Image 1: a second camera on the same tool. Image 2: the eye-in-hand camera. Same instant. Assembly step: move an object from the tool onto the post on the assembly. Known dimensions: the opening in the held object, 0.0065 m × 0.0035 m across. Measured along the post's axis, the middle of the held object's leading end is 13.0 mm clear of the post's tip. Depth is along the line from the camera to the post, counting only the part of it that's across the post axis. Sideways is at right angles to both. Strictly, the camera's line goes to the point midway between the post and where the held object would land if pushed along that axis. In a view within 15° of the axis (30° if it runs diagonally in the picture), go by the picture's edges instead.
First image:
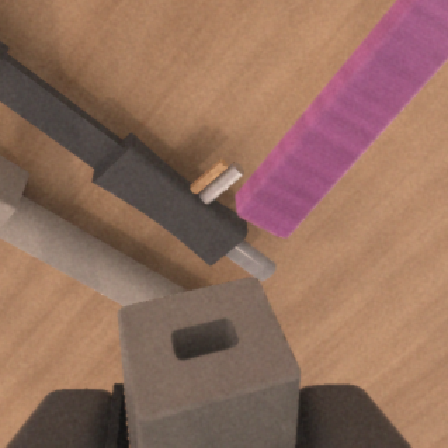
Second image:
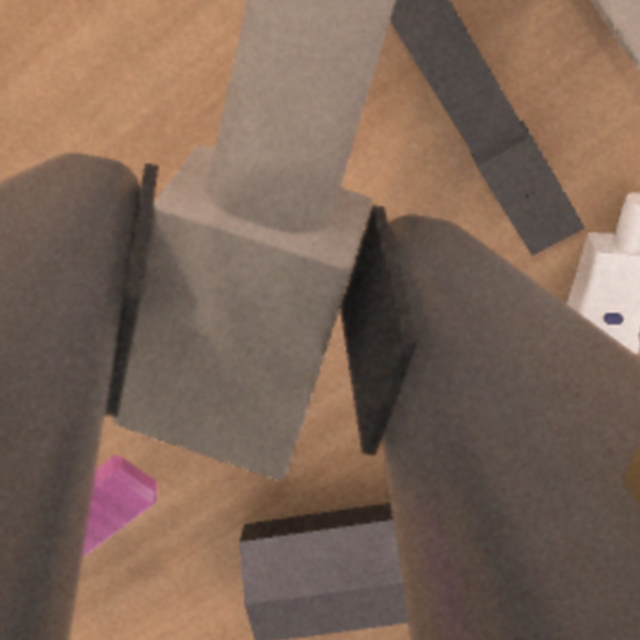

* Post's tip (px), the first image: (257, 220)
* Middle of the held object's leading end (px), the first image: (204, 338)
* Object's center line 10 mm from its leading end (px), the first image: (205, 405)
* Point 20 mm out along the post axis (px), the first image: (149, 346)
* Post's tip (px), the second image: (139, 475)
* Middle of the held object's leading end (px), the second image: (215, 410)
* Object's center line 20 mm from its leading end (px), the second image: (263, 222)
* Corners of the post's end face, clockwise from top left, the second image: (122, 456), (157, 481), (156, 493), (121, 469)
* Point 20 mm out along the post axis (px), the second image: (289, 361)
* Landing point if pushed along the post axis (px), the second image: (118, 484)
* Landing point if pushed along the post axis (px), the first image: (281, 253)
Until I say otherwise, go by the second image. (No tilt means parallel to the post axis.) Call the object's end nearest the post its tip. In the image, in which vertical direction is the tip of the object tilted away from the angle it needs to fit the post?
Down
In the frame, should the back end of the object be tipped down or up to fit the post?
down
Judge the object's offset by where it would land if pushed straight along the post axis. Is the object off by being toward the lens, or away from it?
Toward the lens, 3.7 mm.
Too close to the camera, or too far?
Too close.
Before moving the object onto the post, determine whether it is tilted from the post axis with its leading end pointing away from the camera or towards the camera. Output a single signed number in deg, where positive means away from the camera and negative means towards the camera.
18.5
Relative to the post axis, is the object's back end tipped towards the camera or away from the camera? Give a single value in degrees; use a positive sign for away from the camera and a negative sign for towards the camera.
-18.5
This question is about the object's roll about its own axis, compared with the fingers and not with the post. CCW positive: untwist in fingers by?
+15.0°
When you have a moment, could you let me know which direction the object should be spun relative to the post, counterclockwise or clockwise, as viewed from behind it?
Counterclockwise
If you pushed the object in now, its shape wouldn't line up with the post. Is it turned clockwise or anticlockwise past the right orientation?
It's turned clockwise past it.
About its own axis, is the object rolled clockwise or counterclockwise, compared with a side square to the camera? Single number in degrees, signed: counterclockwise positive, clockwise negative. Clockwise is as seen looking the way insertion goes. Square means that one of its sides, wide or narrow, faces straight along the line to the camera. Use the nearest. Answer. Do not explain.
-6.4
